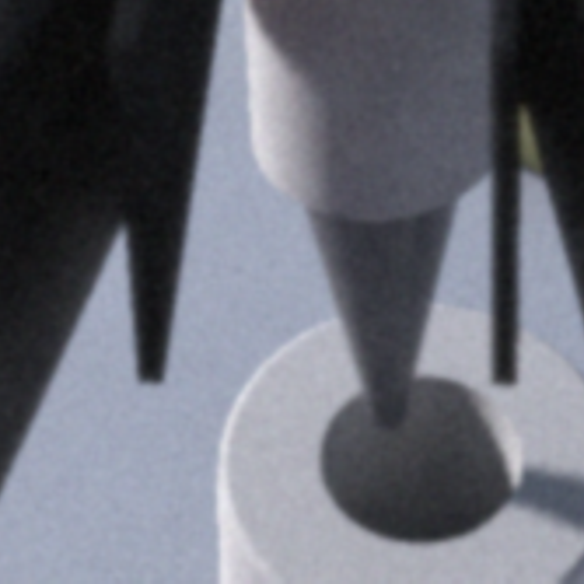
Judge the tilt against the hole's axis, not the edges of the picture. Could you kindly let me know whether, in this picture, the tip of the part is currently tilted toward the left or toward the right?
The tip is tilted toward the right.
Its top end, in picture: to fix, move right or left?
right
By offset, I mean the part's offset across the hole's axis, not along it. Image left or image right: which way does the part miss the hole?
Image left
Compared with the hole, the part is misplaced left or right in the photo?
Left
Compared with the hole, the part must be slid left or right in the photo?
Right
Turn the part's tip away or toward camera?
away
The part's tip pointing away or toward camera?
toward
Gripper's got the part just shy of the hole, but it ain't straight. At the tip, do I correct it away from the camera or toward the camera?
Away
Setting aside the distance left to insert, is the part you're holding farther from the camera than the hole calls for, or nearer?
Farther
